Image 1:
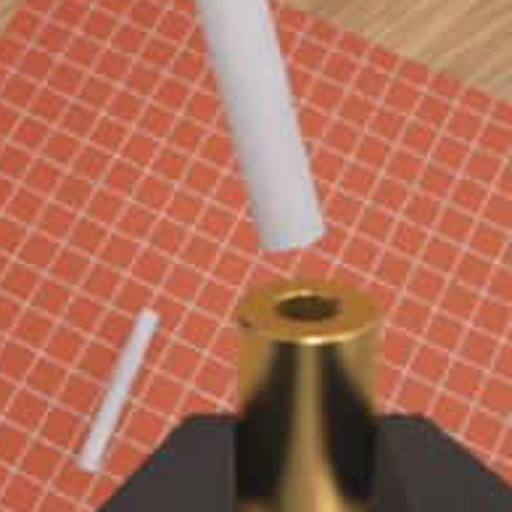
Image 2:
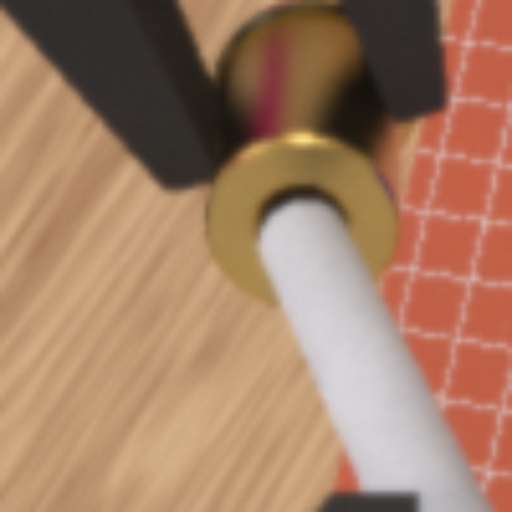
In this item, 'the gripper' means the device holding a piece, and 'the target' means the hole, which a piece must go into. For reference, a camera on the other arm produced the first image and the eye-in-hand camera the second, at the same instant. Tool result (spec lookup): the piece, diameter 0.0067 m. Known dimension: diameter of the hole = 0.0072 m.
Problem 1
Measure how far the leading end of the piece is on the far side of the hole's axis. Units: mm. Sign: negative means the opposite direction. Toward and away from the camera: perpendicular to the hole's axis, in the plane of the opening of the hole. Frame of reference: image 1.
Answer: -3

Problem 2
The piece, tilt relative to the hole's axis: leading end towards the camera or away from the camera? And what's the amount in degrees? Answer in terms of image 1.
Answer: Towards, 4°

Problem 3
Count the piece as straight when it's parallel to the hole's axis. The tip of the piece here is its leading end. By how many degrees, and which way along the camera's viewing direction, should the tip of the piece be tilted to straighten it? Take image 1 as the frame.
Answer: 4° away from the camera

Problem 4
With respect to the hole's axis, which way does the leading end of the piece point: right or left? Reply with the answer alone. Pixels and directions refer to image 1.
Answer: Right

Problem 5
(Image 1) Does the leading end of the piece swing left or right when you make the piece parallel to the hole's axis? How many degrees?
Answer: Left, 15°

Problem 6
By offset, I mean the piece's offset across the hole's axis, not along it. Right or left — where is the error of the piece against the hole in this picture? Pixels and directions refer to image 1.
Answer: Left

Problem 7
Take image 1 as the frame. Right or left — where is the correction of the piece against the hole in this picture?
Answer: Right
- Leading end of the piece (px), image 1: (292, 238)
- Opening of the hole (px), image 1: (307, 306)
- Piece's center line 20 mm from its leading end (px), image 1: (243, 47)
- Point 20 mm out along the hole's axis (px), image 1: (310, 126)
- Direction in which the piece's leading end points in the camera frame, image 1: [0.25, 0.92, 0.30]
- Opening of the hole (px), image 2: (302, 227)
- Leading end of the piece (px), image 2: (302, 241)
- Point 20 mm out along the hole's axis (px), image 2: (289, 356)
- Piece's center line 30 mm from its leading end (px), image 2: (403, 450)
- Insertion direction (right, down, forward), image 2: [0.01, -0.46, 0.89]
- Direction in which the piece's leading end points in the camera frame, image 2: [-0.25, -0.44, 0.86]
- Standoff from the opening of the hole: 9 mm
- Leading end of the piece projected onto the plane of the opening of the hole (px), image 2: (308, 186)
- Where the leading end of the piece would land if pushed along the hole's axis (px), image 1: (291, 319)
